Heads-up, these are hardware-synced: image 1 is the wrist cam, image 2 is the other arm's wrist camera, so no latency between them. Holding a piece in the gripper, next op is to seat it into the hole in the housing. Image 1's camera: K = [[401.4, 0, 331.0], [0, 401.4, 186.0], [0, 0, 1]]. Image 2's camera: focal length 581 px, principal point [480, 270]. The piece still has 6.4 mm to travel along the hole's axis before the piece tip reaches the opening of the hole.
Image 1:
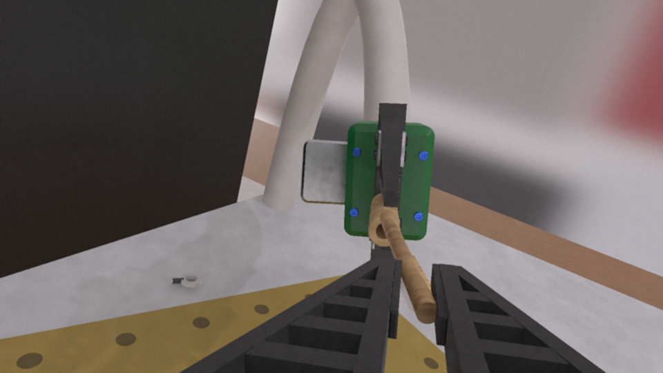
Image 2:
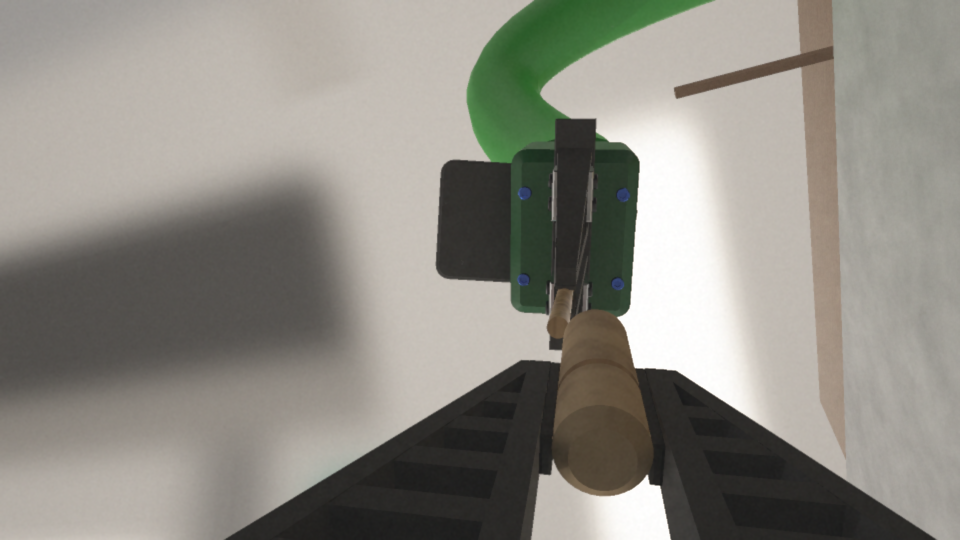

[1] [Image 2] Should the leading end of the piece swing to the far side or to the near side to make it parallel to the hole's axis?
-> far side
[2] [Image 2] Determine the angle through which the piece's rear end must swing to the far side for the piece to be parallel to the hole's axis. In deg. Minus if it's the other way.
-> -7
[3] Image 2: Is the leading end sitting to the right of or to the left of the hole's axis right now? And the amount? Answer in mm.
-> 6.7 mm left
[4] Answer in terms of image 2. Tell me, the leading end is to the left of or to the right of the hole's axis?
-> left
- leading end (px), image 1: [386, 217]
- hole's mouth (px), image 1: [384, 231]
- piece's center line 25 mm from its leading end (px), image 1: [397, 243]
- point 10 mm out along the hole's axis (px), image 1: [383, 241]
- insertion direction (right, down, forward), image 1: [0.13, -0.19, 0.97]
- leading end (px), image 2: [557, 327]
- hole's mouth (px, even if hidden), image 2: [595, 339]
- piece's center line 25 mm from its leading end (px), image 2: [562, 306]
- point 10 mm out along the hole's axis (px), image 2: [594, 322]
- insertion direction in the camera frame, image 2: [-0.17, 0.21, -0.96]
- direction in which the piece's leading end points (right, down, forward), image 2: [-0.17, 0.09, -0.98]
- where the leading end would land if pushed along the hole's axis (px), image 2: [556, 338]
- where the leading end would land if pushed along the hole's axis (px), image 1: [385, 212]
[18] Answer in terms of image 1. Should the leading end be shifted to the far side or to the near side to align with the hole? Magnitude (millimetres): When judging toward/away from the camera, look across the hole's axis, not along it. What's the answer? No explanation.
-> 6.7 mm to the far side
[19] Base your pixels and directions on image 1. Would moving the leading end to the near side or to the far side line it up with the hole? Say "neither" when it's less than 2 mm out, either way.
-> far side
